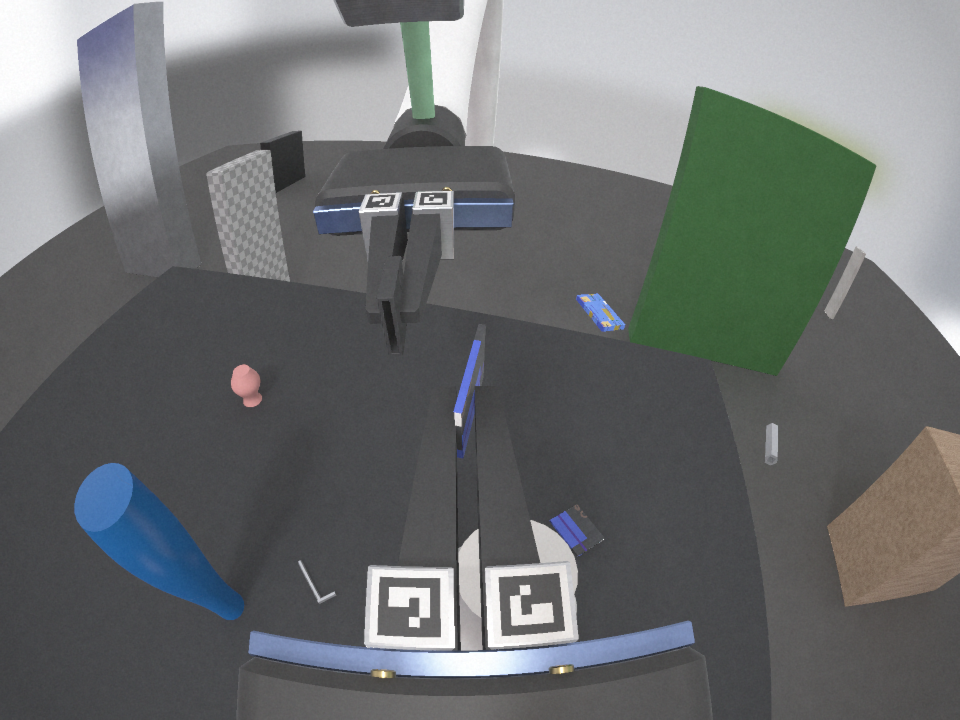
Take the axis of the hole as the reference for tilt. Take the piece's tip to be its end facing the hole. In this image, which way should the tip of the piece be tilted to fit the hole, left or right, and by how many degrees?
Left, 13 degrees
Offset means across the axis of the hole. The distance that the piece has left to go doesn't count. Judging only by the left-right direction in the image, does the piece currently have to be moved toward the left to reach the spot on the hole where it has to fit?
Yes
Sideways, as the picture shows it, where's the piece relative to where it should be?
Too far right
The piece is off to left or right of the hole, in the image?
Right
